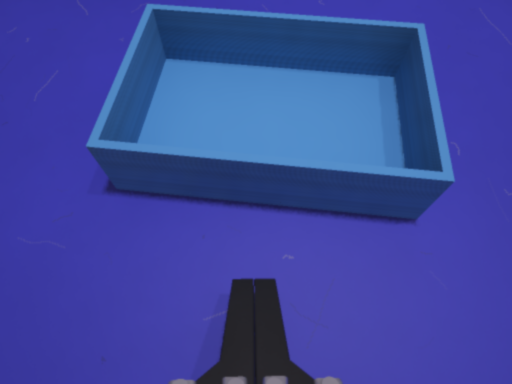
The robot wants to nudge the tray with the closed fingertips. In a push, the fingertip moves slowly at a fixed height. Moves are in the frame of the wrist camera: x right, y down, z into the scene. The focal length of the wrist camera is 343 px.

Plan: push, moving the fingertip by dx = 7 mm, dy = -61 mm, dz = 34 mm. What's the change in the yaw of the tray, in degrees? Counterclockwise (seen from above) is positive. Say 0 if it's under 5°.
0
